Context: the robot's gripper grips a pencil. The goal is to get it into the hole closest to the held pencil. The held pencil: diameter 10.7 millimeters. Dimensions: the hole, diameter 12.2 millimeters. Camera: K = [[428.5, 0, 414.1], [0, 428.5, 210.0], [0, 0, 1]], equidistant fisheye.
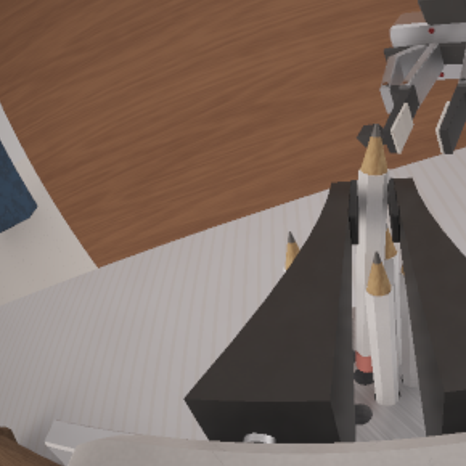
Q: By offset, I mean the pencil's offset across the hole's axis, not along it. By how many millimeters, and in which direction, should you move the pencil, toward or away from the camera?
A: 4.1 mm away from the camera

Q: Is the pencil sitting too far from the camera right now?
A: No

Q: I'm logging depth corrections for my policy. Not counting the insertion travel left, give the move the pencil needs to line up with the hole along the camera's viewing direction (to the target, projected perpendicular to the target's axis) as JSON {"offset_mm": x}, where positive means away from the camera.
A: {"offset_mm": 4.1}

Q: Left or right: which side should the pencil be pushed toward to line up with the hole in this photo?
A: left

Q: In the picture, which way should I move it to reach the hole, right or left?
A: left

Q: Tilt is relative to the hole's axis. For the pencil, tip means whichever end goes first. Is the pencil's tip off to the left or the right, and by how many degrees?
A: The left, 5°

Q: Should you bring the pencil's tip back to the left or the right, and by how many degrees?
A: The right, 5°
